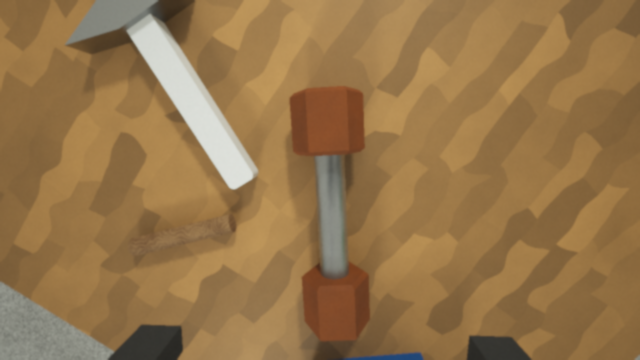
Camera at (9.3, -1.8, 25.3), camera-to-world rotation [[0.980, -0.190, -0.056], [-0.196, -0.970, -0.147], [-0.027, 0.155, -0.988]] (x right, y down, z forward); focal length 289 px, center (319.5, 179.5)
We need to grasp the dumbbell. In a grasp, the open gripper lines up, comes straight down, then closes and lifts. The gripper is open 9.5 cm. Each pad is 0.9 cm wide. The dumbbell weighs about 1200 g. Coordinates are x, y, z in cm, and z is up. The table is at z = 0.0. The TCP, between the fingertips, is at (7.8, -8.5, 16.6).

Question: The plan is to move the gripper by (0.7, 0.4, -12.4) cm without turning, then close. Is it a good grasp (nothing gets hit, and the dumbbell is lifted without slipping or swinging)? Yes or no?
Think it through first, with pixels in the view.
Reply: Open fingertips: (271, 217) and (396, 220)
Their height above the table: 4.1 cm
Way in: clear.
Between the pads: nothing. They close 0.5 cm short of it.
Answer: No

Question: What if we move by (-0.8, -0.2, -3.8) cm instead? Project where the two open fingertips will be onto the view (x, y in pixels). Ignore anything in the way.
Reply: (208, 286) and (411, 292)

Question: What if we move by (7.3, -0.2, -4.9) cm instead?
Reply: (375, 247) and (571, 252)
